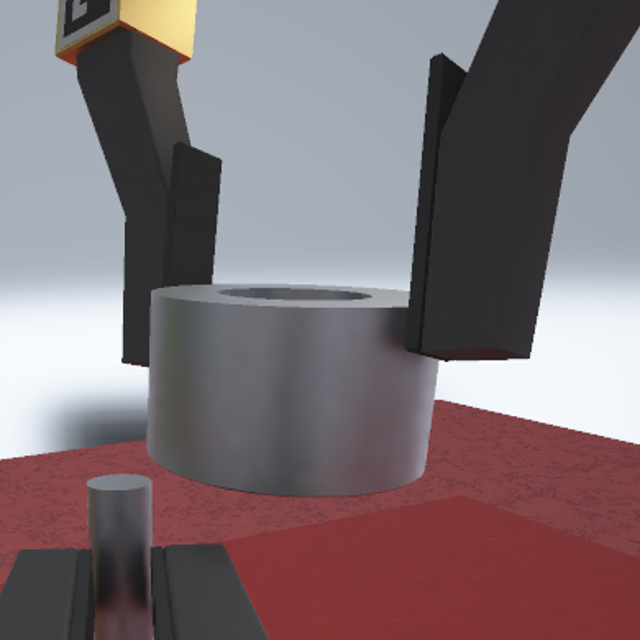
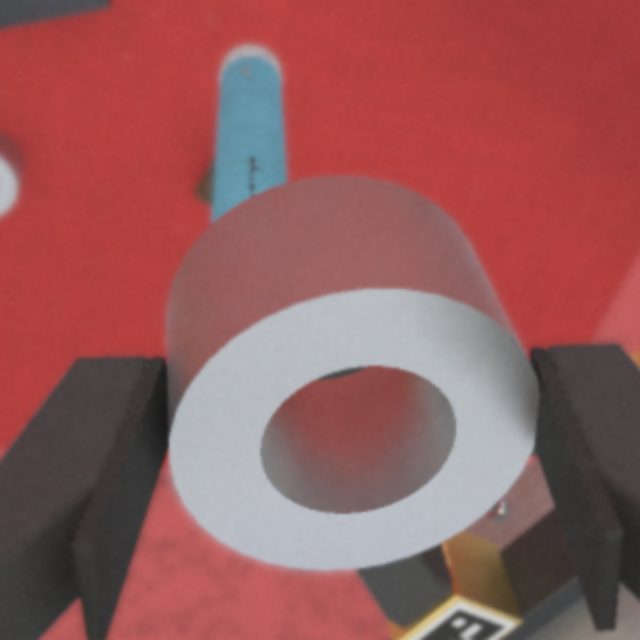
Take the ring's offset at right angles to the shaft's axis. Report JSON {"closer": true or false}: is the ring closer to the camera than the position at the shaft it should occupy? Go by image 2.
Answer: {"closer": true}
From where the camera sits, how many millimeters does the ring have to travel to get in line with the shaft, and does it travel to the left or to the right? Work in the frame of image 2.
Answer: 10.2 mm, to the left
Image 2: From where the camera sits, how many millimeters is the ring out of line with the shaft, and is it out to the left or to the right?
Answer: 10.2 mm, to the right
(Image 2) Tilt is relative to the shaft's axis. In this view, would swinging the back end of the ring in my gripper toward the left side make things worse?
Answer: No
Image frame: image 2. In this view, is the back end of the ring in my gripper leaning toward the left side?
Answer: No
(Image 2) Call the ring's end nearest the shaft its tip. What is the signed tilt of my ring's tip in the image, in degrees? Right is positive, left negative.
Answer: -5°
